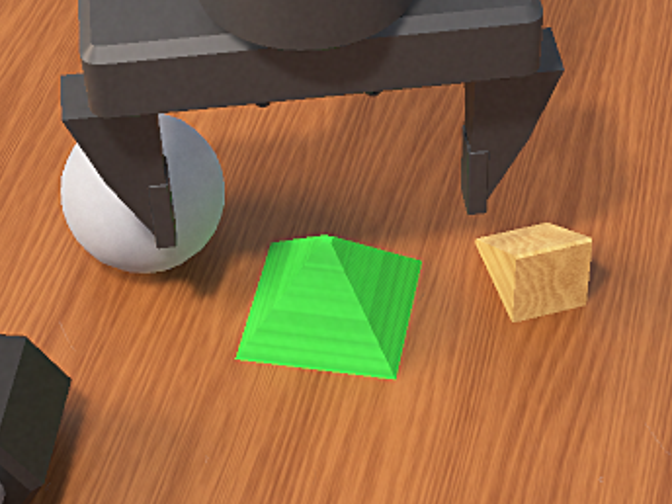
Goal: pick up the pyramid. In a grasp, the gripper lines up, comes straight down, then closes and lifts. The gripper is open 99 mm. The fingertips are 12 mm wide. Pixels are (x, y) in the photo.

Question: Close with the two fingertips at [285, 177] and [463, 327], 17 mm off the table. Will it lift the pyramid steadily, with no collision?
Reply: No.
